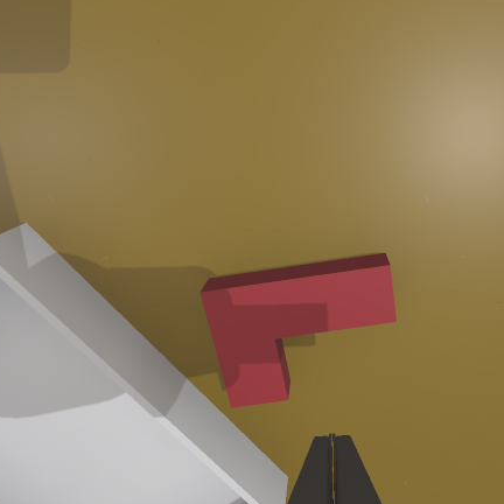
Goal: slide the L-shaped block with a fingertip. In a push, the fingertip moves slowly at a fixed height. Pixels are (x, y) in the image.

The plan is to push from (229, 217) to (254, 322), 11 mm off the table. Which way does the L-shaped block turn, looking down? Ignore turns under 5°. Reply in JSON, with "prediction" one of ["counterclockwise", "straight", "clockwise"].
{"prediction": "counterclockwise"}
